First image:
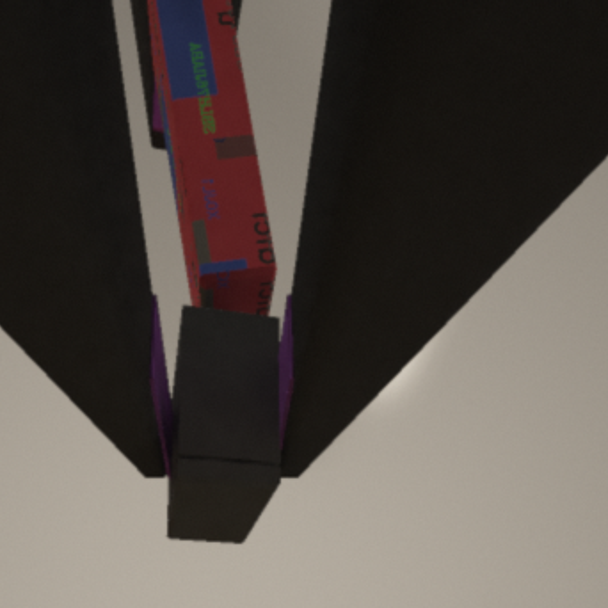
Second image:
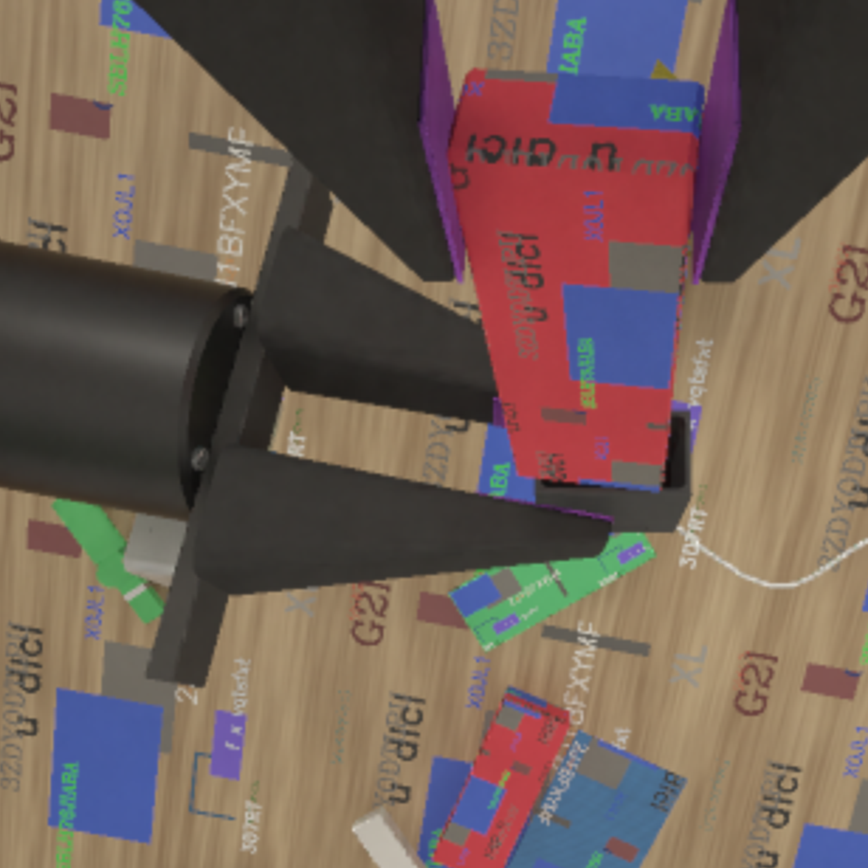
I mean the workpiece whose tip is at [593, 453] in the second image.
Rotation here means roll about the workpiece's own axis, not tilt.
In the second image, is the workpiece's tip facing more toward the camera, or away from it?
Away

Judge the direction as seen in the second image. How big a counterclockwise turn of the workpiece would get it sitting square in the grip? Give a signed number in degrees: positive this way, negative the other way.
8

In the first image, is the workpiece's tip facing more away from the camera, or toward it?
Toward

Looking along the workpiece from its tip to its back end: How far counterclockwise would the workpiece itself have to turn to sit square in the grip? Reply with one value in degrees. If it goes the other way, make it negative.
-8

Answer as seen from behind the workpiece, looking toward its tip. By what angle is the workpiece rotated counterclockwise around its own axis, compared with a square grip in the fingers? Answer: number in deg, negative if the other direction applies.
-8
